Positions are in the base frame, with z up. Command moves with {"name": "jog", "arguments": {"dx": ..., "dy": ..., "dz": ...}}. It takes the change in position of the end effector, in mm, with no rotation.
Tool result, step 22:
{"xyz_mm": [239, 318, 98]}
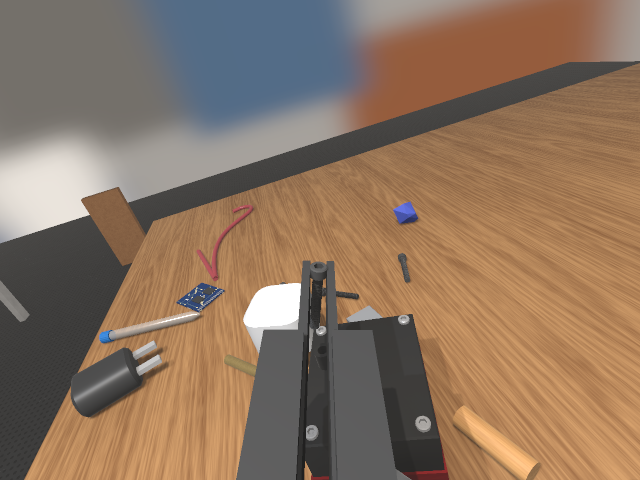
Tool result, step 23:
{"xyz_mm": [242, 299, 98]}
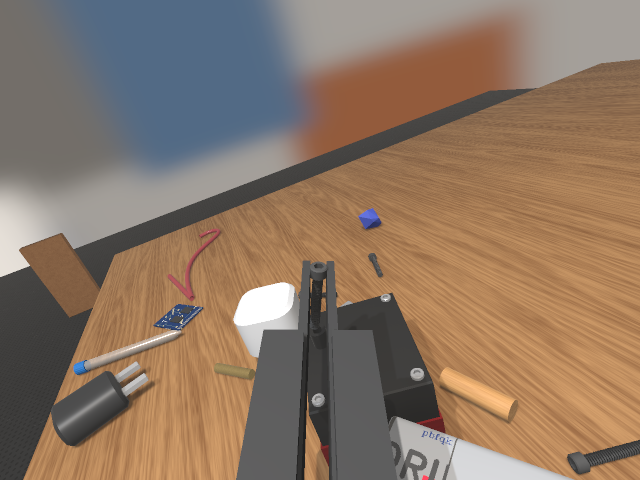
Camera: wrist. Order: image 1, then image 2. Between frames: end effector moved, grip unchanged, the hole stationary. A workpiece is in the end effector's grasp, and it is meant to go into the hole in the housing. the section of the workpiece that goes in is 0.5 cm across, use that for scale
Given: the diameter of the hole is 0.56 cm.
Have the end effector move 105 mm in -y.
{"name": "jog", "arguments": {"dx": 0, "dy": -105, "dz": 0}}
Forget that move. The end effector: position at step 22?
[239, 318, 98]
